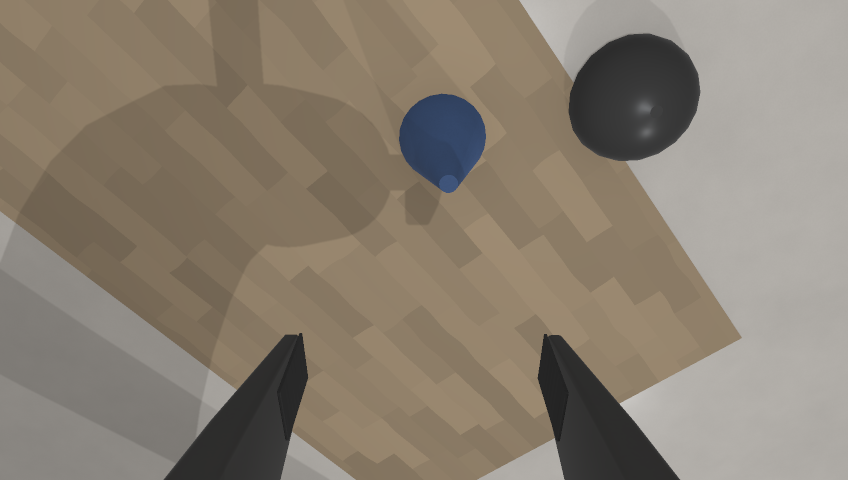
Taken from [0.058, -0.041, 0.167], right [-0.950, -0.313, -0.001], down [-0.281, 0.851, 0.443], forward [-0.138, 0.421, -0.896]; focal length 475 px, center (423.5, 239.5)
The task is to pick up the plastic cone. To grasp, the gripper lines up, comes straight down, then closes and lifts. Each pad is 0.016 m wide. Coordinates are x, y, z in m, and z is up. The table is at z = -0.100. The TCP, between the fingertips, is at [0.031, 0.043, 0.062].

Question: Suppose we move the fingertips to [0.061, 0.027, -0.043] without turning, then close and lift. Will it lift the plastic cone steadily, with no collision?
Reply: No

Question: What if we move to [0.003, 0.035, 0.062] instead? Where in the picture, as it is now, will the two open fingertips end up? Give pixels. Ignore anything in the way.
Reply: [409, 358] and [644, 358]

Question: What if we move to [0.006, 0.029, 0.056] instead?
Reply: [404, 328] and [634, 328]
